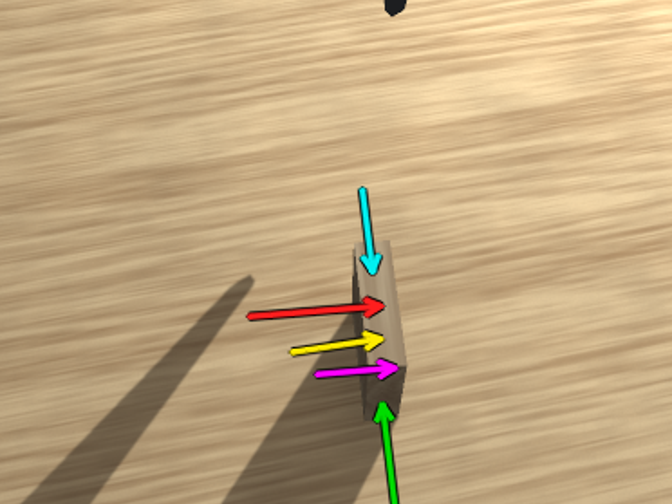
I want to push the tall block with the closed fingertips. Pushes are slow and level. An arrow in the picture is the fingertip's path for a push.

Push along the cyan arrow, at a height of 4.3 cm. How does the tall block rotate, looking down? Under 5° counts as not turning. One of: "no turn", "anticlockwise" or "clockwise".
no turn
